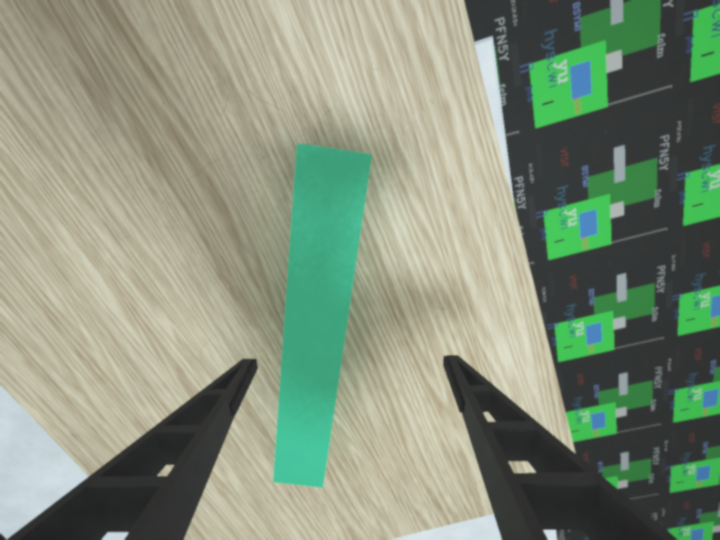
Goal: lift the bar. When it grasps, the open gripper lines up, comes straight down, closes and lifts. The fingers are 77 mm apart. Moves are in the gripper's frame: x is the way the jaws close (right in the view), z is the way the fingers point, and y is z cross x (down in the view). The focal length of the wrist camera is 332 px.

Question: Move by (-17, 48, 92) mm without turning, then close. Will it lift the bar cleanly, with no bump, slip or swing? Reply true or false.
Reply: true
